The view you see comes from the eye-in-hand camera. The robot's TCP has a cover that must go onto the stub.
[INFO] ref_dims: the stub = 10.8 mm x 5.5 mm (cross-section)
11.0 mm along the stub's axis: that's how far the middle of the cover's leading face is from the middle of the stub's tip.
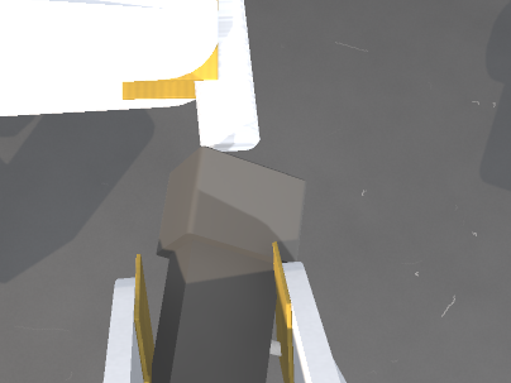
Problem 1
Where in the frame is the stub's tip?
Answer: (230, 147)
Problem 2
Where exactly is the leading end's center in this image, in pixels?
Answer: (237, 176)
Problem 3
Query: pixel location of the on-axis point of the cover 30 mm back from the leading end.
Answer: (211, 354)
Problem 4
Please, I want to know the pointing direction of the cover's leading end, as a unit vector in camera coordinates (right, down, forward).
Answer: [0.15, -0.95, 0.26]
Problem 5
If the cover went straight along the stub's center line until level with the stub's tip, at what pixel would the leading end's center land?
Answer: (230, 115)
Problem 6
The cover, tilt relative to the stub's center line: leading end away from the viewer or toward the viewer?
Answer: away
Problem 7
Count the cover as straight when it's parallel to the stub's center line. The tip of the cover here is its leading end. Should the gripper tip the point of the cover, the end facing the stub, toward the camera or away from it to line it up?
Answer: Toward the camera
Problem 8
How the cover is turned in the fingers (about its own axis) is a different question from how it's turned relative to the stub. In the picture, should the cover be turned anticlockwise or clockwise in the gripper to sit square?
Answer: anticlockwise
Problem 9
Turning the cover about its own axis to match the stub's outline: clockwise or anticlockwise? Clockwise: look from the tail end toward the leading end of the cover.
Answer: anticlockwise
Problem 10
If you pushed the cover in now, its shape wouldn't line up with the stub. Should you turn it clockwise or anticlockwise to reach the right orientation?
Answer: Turn it anticlockwise.
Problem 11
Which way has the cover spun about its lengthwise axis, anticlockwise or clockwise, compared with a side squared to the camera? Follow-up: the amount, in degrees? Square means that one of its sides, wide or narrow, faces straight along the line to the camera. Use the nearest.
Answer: clockwise, 23 degrees
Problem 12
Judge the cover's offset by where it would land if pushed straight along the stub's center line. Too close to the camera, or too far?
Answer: Too close.
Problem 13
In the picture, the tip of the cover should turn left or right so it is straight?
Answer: left
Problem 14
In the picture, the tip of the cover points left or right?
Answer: right
